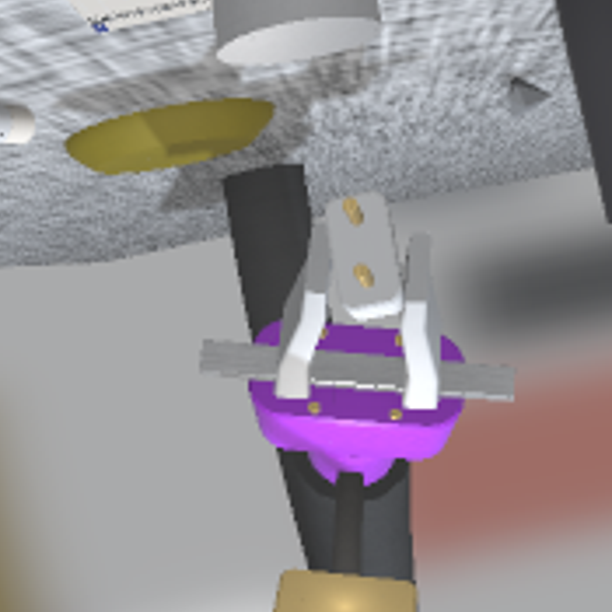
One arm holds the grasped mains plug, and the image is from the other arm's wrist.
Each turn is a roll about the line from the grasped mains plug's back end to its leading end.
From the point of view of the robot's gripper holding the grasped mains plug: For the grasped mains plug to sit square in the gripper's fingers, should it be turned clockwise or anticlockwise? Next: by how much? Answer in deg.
anticlockwise, 15.6°

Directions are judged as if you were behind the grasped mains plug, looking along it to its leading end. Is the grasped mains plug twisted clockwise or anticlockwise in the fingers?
clockwise

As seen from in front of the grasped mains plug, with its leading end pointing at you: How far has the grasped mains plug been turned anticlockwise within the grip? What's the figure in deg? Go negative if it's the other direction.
+15.6
